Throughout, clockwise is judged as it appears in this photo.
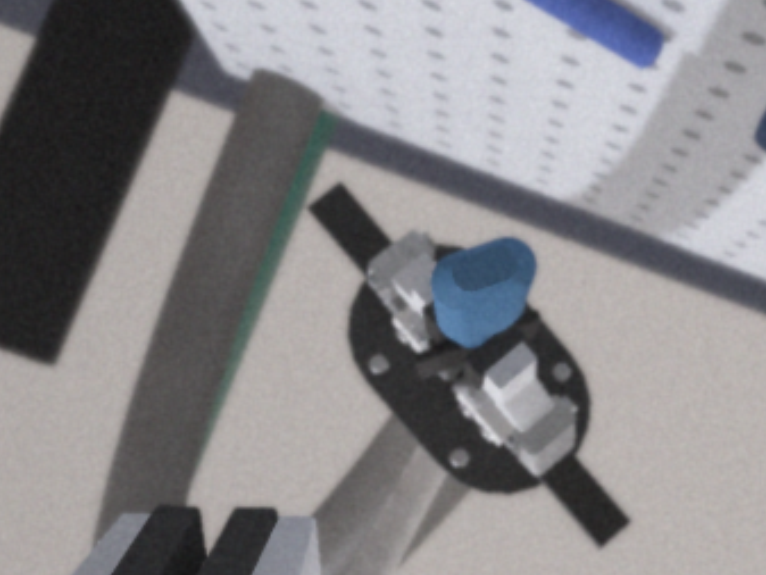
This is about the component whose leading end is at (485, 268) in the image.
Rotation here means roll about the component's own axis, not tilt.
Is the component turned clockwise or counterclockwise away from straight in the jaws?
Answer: clockwise
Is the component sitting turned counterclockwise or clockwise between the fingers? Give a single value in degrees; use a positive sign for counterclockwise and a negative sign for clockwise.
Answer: -20
